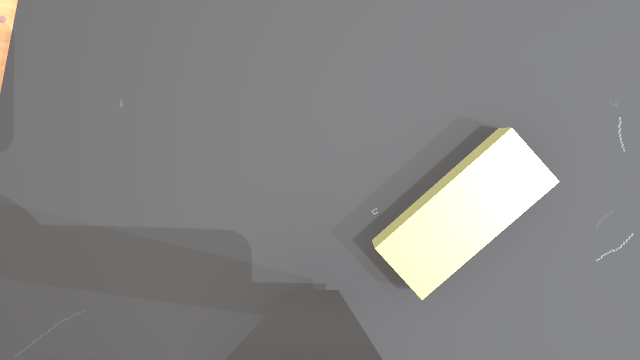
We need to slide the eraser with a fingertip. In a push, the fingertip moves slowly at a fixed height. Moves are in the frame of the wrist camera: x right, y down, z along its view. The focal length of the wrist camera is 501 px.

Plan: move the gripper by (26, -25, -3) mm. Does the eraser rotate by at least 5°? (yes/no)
yes

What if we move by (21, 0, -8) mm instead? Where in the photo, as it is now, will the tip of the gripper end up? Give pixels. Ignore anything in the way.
(387, 314)

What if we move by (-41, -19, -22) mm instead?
(150, 254)
